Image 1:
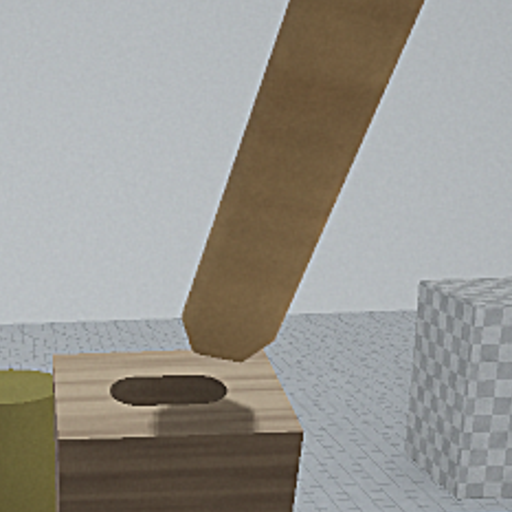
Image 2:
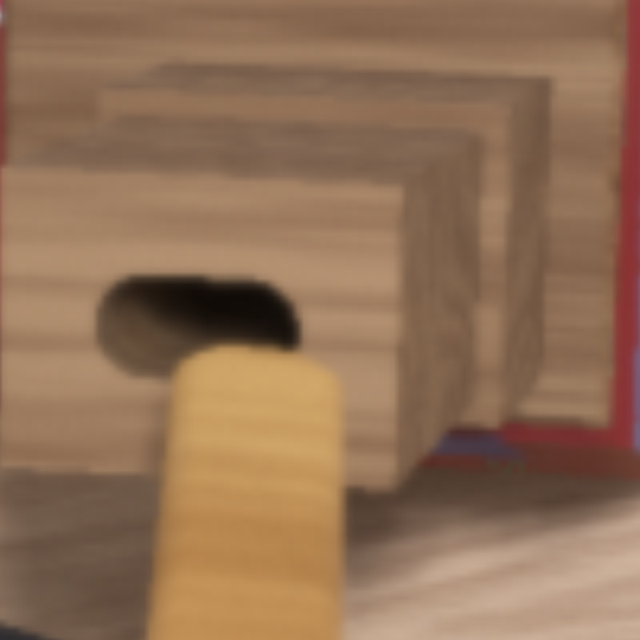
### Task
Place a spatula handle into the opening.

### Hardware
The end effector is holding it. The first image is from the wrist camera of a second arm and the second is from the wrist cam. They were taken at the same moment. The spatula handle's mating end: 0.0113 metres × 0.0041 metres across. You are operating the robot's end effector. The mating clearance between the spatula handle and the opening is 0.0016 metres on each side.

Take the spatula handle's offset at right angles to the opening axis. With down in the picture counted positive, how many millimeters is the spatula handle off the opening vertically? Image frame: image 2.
1.4 mm
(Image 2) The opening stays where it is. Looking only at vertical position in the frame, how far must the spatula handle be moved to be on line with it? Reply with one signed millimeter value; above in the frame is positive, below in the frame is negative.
+1.4 mm
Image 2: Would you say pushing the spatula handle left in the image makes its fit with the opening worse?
No
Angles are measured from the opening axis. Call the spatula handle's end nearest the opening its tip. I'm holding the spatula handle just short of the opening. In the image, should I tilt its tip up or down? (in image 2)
Down
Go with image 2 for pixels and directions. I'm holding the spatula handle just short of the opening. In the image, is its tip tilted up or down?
Up
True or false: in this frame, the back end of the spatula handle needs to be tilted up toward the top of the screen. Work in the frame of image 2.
True
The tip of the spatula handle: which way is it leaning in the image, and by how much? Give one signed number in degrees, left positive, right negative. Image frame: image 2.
10.3°
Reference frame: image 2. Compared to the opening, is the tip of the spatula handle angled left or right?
Left.
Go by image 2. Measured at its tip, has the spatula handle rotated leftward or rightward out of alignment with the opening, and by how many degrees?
Leftward, 10.3°
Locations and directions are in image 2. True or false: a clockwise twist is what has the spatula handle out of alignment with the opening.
True
